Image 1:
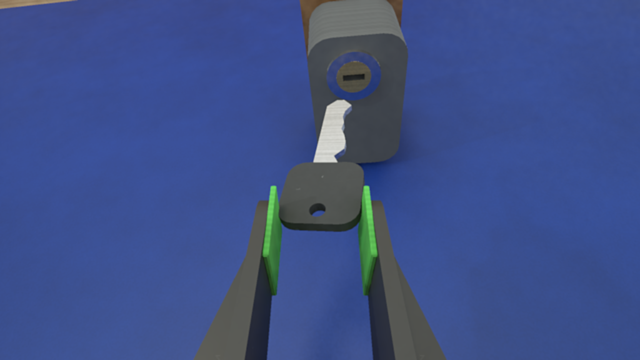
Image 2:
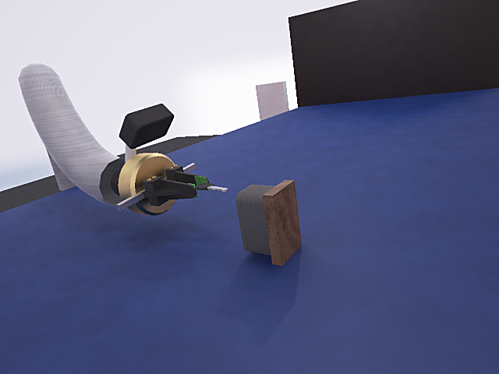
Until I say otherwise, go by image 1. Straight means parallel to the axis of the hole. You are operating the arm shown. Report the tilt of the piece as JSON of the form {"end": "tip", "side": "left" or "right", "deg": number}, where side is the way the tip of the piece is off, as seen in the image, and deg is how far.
{"end": "tip", "side": "right", "deg": 9.0}
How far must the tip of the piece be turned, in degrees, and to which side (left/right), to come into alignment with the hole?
9.0 degrees, left
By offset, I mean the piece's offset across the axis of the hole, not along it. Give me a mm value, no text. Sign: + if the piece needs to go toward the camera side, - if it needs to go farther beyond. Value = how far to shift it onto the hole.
-9.6
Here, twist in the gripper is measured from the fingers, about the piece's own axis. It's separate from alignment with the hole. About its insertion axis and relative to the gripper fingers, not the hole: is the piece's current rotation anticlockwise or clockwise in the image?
anticlockwise
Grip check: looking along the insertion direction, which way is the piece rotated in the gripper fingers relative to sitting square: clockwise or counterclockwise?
Counterclockwise
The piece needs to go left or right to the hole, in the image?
Right
